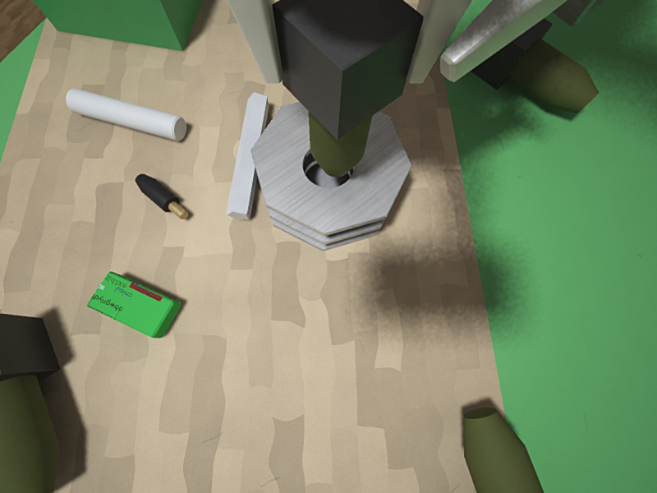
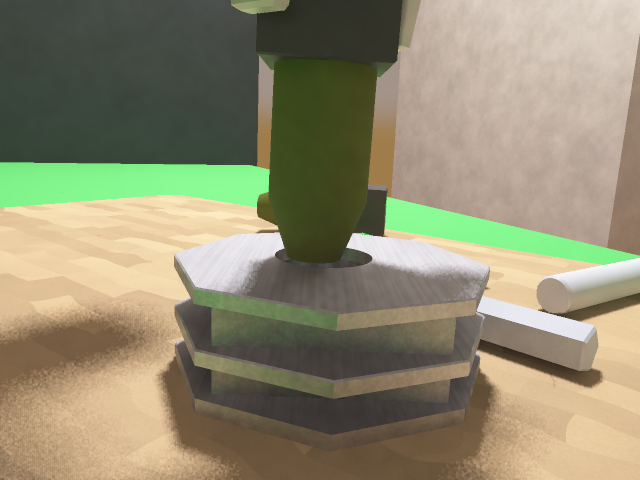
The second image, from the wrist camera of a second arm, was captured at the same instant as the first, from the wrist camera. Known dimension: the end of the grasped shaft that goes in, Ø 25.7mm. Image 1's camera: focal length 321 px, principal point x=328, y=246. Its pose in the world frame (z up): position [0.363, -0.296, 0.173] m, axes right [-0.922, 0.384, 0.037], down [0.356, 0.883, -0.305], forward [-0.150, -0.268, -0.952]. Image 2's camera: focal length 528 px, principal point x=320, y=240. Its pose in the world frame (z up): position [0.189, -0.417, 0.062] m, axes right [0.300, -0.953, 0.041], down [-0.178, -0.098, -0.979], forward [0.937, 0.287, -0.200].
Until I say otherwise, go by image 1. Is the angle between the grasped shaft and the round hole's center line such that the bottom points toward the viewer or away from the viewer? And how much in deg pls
toward, 1°

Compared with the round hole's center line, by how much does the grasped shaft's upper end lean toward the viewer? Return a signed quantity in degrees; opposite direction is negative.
-1

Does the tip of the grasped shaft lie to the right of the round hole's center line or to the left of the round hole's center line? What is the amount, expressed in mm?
right, 3.9 mm

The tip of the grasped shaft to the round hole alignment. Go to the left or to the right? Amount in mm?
left, 3.9 mm

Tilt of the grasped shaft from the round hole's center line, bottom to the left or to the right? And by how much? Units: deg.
right, 1°

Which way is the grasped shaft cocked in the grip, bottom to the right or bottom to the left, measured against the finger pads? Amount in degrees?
left, 1°

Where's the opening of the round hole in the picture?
x=328, y=164

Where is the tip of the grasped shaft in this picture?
x=336, y=164

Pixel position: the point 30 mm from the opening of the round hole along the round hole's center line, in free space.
x=331, y=126

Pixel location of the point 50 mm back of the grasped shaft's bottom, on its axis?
x=342, y=87

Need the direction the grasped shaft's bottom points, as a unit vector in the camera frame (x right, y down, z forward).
[-0.02, 0.32, 0.95]

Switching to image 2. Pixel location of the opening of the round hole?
x=323, y=255

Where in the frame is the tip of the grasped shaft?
x=313, y=256

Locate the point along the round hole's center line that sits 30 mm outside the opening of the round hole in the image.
x=328, y=144

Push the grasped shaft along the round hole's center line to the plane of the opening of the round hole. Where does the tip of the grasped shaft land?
x=313, y=257

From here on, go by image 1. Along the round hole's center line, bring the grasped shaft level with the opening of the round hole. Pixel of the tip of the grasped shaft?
x=336, y=165

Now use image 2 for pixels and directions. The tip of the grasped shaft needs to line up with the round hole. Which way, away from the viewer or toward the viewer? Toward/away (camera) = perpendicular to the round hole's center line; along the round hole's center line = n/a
away
